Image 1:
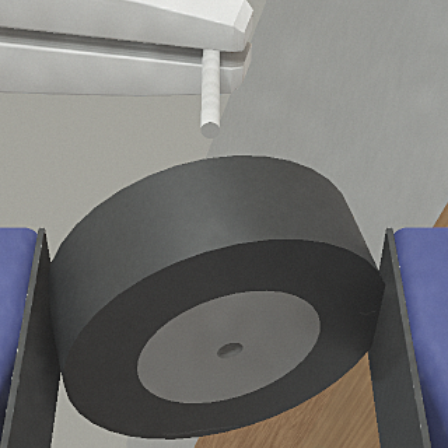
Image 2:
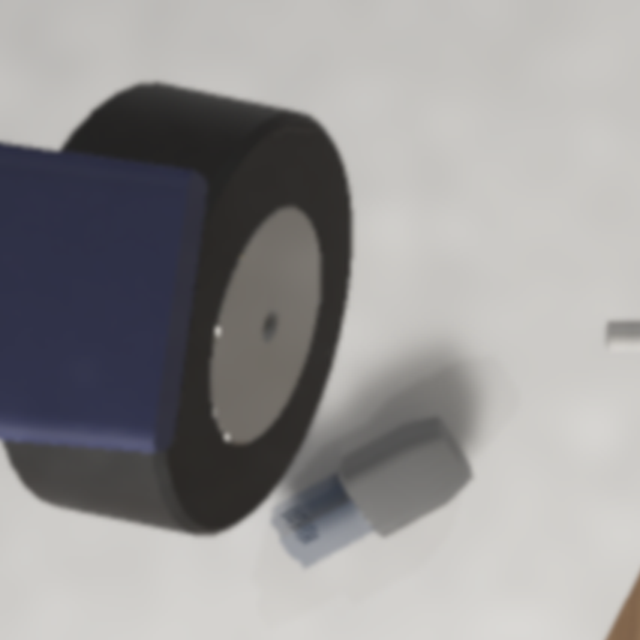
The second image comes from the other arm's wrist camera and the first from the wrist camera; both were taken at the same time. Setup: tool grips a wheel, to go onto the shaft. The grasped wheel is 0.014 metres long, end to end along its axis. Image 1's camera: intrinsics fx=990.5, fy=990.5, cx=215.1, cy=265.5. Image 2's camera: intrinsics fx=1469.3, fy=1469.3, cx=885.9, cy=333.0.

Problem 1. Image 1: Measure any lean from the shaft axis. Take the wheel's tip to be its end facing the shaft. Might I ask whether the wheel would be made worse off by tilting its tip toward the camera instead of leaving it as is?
Yes
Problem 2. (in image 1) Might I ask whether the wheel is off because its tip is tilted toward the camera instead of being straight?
Yes
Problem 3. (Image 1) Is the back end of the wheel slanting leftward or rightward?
It slants rightward.
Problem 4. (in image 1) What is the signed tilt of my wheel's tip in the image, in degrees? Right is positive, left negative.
-15°
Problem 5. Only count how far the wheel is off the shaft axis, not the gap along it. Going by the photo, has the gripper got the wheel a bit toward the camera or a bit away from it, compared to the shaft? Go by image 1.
A bit away from the camera, 1.2 mm.
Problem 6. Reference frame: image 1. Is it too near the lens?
No
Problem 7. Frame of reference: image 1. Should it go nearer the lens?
Yes
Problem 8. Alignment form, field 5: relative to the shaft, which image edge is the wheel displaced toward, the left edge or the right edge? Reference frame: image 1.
Left edge
